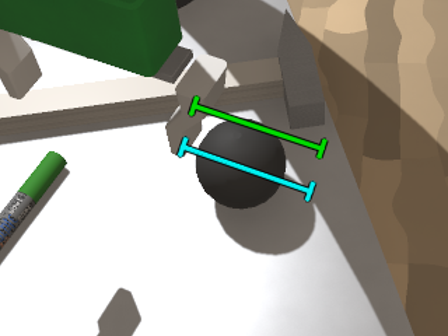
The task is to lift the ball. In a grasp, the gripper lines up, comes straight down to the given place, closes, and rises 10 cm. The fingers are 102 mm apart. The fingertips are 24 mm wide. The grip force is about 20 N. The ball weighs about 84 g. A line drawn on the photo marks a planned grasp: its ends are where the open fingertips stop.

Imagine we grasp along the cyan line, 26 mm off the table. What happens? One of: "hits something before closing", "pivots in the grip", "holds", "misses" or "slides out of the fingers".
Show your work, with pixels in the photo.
Open fingertips: (182, 146) and (310, 191)
Way in: clear.
The fingers overlap it by 38 mm from their tips.
Width at the pads: 64 mm
Once gripped, the pads press on it head-on.
Weight: about 84 g
Center of mass: (241, 163), 1 mm horizontally from the middle of where it's gripped
The pads can hold that.
Answer: holds
